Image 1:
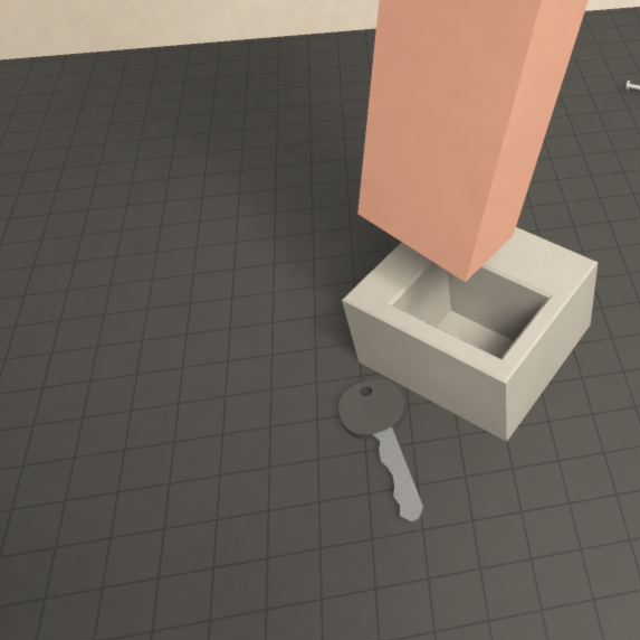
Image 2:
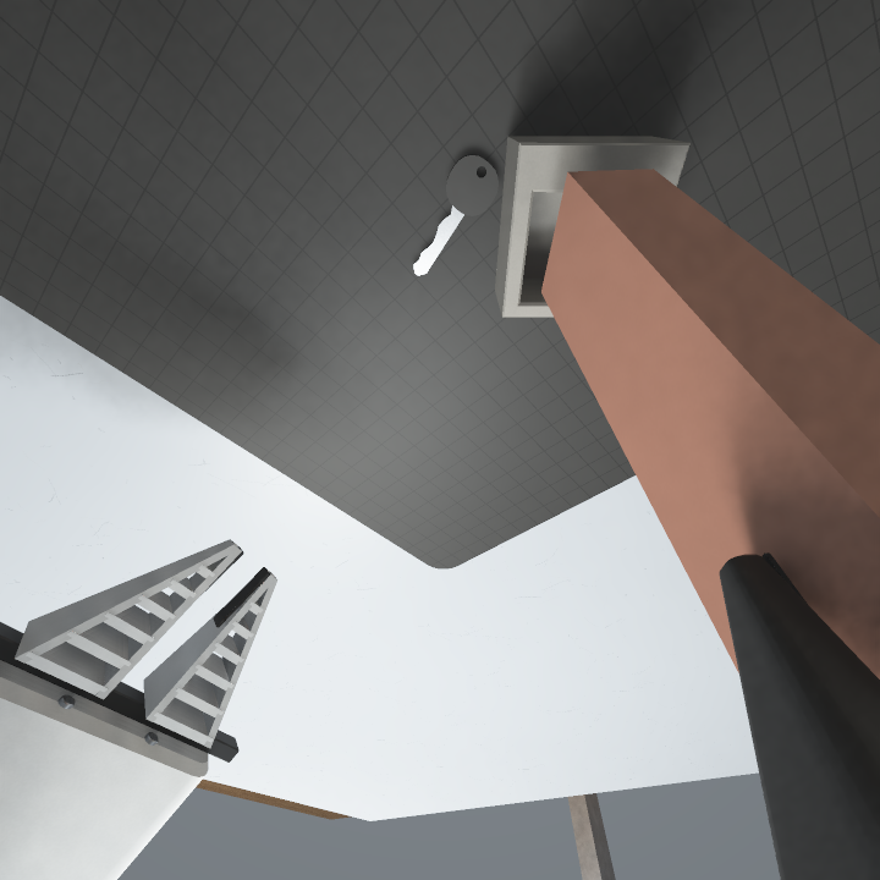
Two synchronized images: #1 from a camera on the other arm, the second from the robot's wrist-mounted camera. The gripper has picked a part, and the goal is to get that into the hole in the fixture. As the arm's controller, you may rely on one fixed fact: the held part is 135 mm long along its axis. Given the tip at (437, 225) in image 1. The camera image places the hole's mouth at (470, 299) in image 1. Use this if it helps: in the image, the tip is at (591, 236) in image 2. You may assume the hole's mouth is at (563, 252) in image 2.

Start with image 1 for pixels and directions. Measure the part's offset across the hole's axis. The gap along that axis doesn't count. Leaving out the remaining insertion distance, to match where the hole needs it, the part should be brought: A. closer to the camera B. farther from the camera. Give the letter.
A
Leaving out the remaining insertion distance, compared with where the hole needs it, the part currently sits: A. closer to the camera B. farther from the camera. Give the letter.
B
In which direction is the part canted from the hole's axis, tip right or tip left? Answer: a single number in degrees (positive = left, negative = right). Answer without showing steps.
+13
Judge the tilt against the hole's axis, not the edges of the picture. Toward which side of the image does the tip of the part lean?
Left
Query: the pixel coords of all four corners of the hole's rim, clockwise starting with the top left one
(444, 248), (548, 295), (500, 356), (391, 302)
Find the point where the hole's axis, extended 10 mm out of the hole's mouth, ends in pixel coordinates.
(469, 277)
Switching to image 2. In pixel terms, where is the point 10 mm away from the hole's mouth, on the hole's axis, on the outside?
(569, 260)
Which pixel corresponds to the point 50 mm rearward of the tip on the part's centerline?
(665, 330)
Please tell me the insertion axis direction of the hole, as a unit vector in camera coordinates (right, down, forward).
[0.01, -0.63, 0.77]
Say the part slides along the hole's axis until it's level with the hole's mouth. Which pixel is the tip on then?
(573, 219)
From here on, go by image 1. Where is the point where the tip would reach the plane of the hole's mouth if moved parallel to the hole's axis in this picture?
(443, 282)
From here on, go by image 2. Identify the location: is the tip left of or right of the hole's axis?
Right
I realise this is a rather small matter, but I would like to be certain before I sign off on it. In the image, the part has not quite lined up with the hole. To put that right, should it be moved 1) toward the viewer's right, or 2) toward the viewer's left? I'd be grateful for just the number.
2
